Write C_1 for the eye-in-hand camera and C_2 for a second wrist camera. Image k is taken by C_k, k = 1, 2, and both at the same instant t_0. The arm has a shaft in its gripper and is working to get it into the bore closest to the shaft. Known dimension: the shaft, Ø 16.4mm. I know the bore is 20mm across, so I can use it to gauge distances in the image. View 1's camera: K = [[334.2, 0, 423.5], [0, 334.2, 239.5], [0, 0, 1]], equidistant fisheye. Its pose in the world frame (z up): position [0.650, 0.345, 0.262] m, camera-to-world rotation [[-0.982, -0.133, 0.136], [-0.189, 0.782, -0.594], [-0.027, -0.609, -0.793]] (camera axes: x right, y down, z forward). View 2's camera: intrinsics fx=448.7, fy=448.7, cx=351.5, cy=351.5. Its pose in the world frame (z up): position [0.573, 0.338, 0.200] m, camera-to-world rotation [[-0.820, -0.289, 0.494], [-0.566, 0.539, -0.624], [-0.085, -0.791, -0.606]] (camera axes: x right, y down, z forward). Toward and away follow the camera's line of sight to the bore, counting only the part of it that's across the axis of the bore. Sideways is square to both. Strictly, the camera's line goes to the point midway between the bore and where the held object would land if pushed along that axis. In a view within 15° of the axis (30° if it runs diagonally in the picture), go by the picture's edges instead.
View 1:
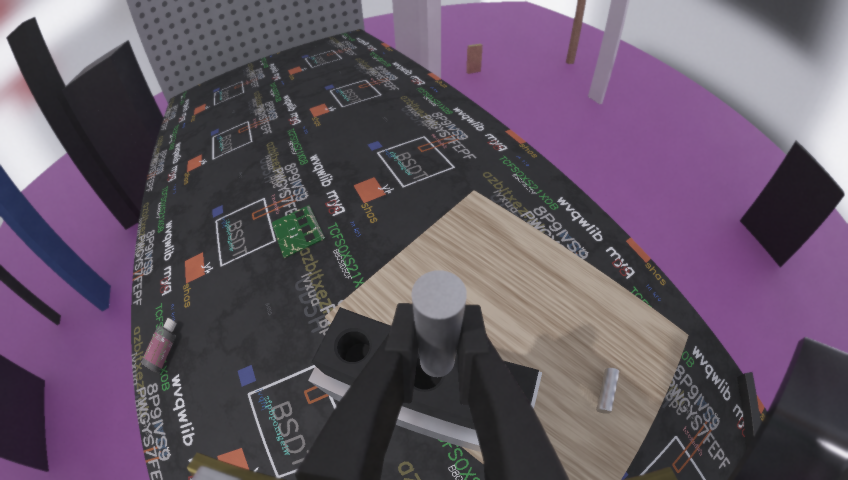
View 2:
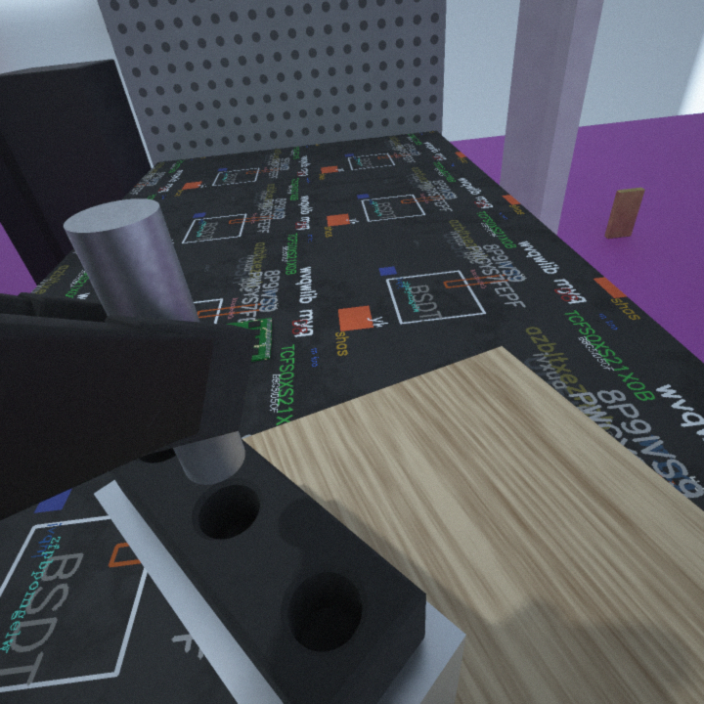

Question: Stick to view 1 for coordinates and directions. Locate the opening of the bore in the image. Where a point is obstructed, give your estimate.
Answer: [424, 372]
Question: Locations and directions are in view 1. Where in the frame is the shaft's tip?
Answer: [437, 360]
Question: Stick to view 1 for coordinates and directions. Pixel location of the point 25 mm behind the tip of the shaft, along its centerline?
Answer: [437, 343]
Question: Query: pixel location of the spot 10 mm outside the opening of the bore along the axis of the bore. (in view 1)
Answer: [424, 367]
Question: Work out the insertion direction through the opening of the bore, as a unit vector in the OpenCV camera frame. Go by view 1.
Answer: [0.03, 0.61, 0.79]
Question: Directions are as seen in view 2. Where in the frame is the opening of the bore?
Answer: [228, 507]
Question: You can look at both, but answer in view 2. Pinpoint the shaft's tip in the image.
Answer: [215, 459]
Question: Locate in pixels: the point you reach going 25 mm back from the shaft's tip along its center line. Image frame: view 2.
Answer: [187, 392]
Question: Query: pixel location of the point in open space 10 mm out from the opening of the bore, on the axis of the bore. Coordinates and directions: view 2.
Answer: [219, 489]
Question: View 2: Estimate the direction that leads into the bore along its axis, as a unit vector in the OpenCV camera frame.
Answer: [0.09, 0.79, 0.61]
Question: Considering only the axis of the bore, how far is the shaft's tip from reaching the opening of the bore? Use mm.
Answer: 30 mm
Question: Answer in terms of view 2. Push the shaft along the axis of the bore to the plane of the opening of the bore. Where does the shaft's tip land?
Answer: [240, 520]
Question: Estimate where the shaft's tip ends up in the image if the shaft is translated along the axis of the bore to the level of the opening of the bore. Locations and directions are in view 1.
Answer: [436, 375]
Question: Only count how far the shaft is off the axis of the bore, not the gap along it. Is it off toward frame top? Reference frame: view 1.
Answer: No
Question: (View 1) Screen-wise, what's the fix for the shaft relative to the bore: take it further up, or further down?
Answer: Take it further up on the screen.
